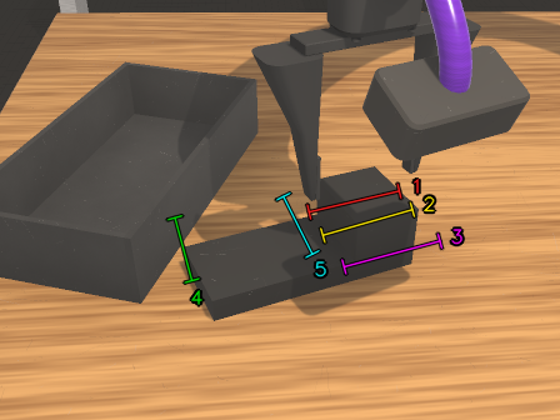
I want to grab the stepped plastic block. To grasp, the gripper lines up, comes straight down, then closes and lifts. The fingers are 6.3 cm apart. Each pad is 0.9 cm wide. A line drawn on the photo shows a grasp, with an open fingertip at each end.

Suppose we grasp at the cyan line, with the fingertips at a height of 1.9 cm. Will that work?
No
